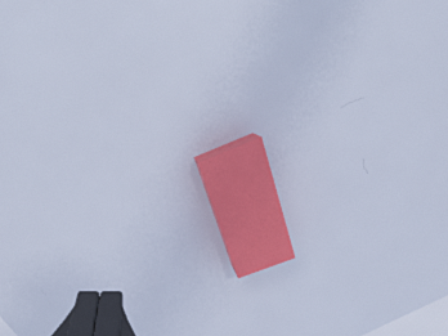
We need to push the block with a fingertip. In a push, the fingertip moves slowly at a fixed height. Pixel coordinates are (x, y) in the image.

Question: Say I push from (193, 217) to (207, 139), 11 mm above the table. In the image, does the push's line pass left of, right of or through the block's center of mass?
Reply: Left of it

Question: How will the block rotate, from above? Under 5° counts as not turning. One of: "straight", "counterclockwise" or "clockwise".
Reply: clockwise
